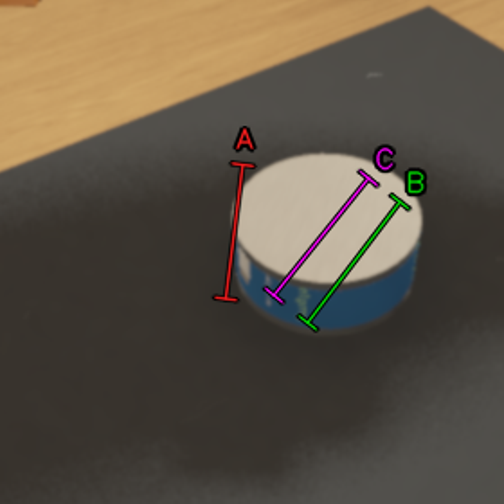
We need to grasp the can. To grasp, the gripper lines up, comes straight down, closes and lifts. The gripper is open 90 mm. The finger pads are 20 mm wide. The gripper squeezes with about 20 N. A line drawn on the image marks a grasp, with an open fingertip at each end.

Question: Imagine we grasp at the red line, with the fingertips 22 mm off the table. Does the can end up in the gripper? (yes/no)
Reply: no
